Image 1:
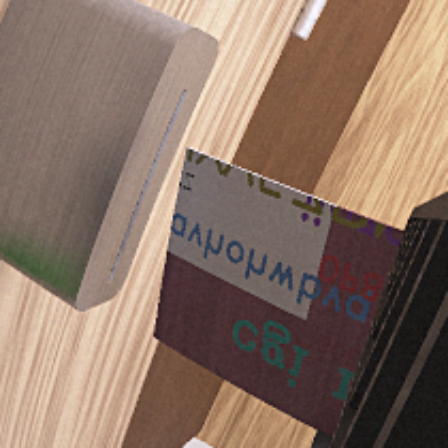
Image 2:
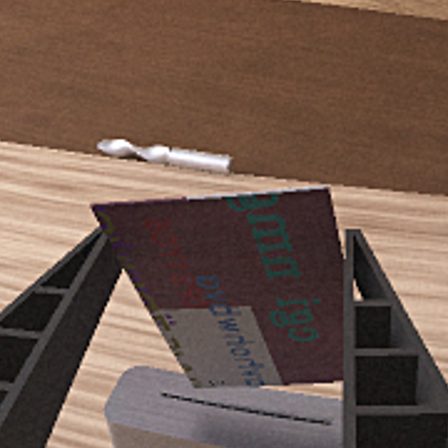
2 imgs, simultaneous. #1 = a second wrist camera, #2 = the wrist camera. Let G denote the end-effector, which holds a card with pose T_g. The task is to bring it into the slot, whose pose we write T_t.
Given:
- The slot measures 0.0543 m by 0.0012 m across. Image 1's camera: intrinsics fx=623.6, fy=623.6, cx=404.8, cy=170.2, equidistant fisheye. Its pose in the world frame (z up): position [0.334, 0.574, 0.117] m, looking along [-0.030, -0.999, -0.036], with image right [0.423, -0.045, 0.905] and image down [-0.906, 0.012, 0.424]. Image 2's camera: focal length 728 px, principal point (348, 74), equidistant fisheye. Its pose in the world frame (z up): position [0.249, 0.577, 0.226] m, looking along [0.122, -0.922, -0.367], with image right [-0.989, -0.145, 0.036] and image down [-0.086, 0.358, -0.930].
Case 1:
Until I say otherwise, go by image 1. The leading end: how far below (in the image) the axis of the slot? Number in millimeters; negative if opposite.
10
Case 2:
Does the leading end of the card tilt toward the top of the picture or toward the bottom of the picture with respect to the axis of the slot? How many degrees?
down, 1°
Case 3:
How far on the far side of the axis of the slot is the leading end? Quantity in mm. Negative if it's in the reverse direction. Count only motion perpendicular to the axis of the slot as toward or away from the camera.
6
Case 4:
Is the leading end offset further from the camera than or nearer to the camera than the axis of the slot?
further
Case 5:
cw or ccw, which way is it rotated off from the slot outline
ccw
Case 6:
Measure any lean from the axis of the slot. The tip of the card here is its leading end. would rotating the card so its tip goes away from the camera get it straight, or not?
no
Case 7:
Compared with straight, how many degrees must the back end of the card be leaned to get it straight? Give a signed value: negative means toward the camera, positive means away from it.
+19°
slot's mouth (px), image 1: (144, 189)
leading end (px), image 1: (168, 246)
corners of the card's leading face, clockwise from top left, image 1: (185, 152), (187, 152), (155, 331), (153, 332)
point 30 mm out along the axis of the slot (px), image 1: (243, 241)
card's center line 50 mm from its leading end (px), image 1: (328, 326)
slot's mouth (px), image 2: (244, 408)
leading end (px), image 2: (280, 384)
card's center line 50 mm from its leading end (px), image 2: (241, 292)
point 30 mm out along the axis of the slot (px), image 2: (238, 339)
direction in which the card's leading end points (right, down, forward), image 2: [0.12, 0.78, 0.61]
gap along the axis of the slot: 11 mm
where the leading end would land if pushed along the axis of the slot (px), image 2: (281, 408)
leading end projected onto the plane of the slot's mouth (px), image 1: (133, 227)
